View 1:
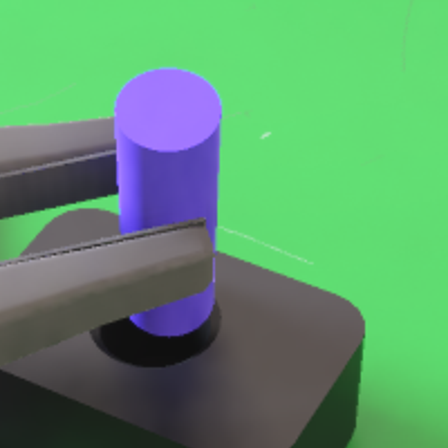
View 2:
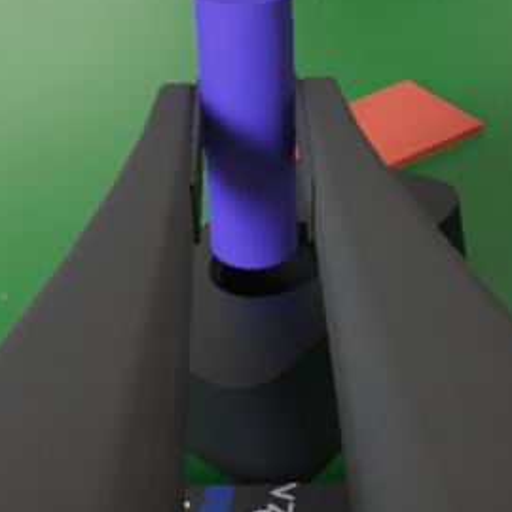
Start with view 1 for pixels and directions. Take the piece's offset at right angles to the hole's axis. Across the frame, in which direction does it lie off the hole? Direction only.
right

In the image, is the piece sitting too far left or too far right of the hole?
Right

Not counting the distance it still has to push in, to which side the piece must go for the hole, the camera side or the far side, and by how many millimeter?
To the camera side, 3 mm.

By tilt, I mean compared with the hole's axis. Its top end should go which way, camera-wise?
Away from the camera.
